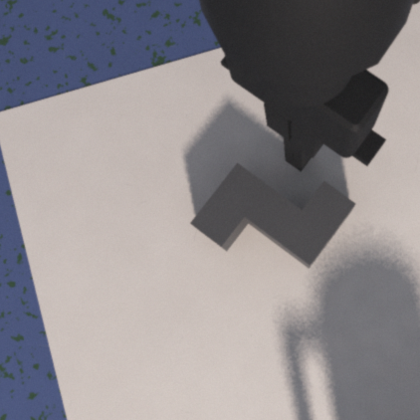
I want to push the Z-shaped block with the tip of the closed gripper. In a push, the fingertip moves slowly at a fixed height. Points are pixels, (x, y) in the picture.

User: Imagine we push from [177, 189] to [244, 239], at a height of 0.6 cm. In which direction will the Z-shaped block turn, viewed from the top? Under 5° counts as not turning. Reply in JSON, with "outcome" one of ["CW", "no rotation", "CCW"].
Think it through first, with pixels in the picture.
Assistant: In the picture, it goes mostly right.
The center of mass is at [274, 217].
The push's line passes below the center of mass.
Pushing right, below the center of mass, turns it counterclockwise.
Answer: {"outcome": "CCW"}
